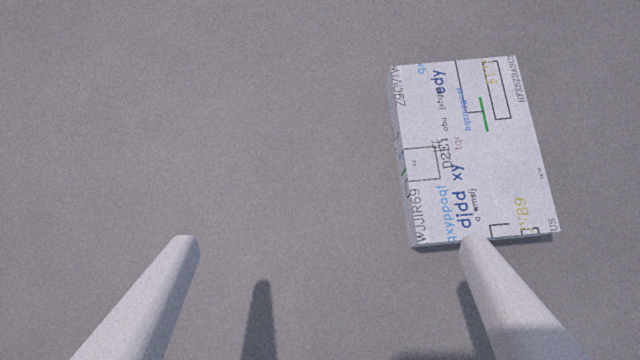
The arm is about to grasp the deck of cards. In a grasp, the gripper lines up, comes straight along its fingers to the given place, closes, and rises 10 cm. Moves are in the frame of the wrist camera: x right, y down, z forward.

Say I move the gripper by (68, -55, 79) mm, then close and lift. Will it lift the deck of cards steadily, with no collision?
Yes

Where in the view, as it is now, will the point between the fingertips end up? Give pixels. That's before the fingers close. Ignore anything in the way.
(454, 116)

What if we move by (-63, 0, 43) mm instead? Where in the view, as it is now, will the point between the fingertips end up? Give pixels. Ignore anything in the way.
(180, 228)

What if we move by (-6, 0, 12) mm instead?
(310, 240)
